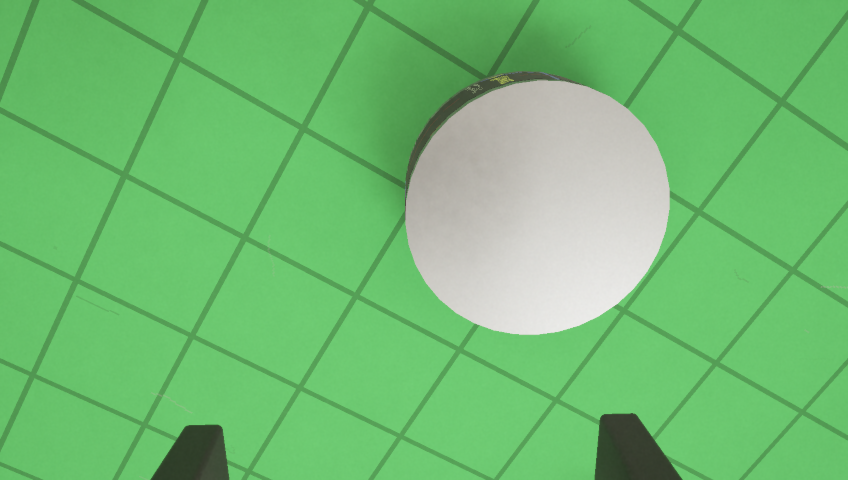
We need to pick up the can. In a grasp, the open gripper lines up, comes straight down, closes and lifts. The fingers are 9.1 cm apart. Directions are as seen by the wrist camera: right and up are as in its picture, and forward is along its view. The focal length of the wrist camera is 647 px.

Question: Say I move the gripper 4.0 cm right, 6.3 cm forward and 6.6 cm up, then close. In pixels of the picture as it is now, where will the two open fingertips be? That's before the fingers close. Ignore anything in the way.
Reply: (398, 205) and (662, 200)

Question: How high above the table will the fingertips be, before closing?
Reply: 1.9 cm

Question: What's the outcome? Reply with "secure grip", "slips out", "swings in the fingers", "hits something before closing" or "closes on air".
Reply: secure grip
